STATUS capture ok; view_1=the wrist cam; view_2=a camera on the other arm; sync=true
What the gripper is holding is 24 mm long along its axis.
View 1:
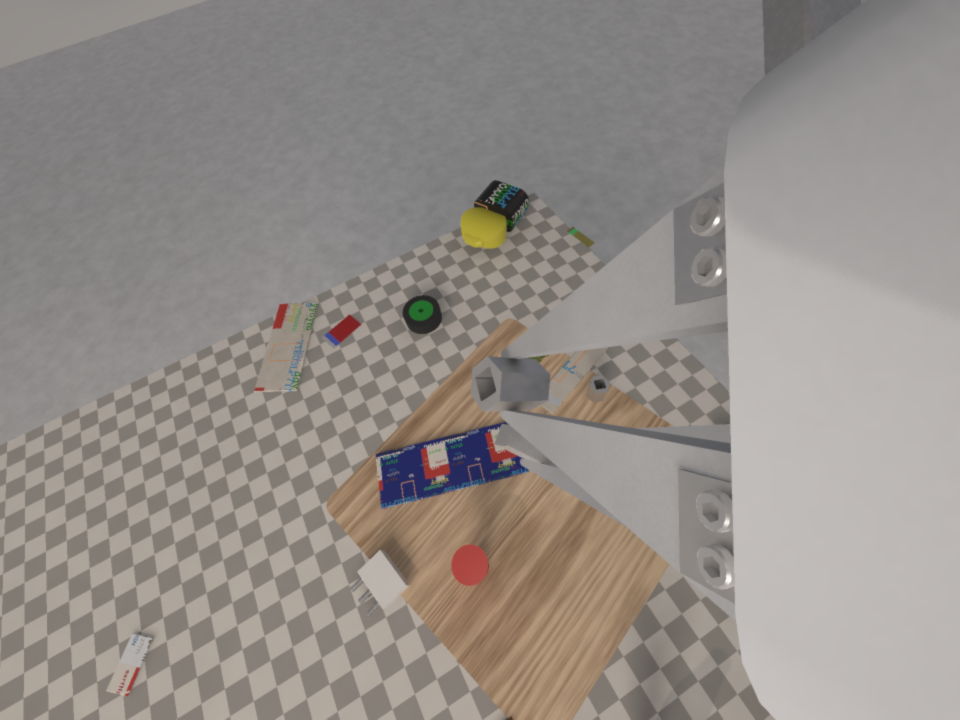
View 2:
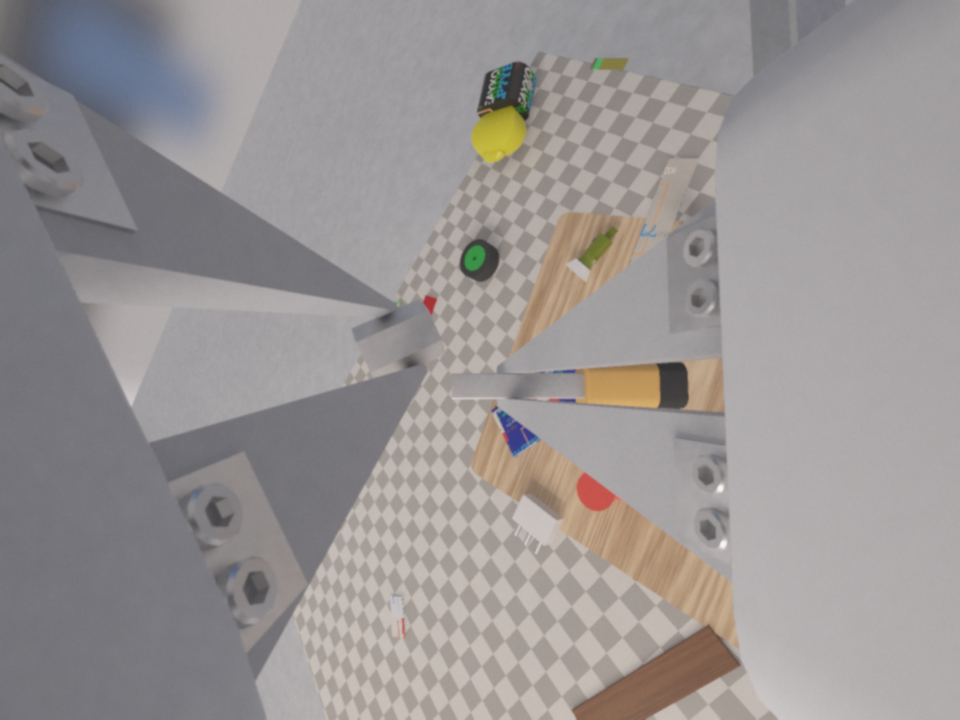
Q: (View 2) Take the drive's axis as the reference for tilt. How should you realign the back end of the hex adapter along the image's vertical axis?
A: Tilt it up

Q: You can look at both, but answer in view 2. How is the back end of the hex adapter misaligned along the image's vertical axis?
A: Tilted down

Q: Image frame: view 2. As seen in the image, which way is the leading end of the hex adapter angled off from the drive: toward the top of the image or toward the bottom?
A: top

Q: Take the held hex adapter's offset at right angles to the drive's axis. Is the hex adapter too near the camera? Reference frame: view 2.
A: Yes

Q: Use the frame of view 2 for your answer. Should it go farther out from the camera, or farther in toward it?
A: Farther out from the camera, 16.2 mm.

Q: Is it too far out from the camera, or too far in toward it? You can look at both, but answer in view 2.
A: Too far in toward the camera, 16.2 mm.

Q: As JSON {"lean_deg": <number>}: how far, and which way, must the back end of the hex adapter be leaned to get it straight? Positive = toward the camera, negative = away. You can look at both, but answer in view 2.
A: {"lean_deg": -9.0}

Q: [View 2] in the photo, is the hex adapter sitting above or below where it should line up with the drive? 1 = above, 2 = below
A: 1

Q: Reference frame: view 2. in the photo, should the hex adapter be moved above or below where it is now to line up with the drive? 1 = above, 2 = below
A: 2

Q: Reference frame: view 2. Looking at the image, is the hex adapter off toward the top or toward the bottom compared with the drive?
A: It's off toward the top of the image.
